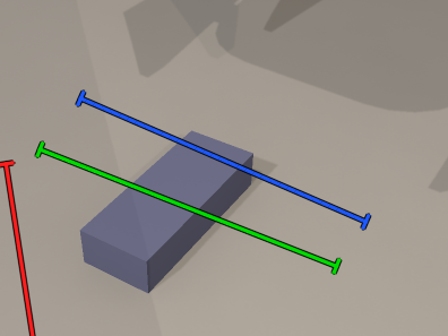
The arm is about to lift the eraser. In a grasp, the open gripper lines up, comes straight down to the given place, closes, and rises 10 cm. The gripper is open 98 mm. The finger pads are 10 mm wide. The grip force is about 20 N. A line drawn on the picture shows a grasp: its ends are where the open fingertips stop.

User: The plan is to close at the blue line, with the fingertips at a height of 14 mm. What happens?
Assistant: The fingers miss it, and close on air.
